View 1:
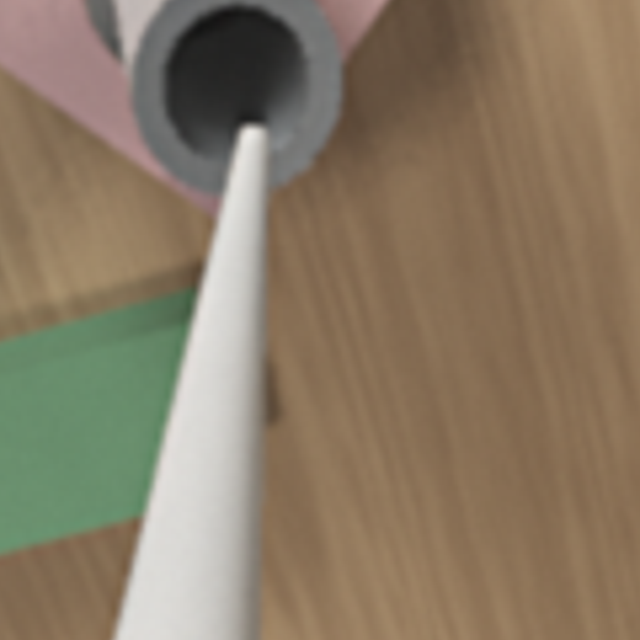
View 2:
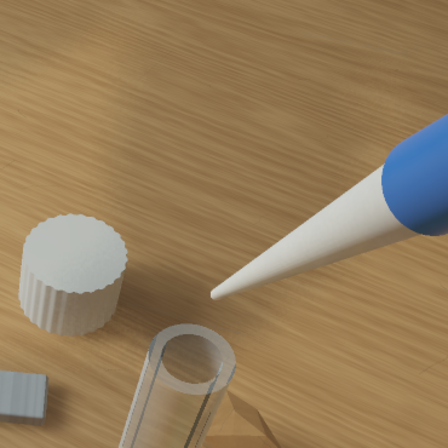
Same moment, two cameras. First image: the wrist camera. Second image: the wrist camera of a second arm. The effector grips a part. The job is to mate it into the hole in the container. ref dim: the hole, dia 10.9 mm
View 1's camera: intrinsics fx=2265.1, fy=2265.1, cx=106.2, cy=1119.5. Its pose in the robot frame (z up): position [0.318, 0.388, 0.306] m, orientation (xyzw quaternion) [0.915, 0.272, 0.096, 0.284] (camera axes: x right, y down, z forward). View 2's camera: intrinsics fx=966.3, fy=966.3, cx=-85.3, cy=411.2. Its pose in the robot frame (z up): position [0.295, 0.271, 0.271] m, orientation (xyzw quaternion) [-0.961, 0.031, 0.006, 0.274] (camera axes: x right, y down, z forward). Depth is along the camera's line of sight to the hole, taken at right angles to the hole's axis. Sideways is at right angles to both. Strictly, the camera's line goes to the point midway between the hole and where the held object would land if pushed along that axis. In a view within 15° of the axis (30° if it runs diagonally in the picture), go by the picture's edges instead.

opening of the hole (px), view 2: [191, 358]
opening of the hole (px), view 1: [236, 85]
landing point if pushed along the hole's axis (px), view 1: [236, 85]

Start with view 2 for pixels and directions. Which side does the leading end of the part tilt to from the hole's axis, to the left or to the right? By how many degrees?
19° left

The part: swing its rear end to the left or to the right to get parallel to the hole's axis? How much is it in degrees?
19° left
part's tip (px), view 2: [215, 294]
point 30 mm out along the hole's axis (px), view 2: [233, 246]

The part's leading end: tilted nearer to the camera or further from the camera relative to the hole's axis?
further
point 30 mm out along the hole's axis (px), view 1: [268, 180]
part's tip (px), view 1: [254, 139]
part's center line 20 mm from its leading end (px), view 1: [227, 351]
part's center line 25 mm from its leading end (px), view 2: [294, 254]
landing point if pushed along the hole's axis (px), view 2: [191, 358]
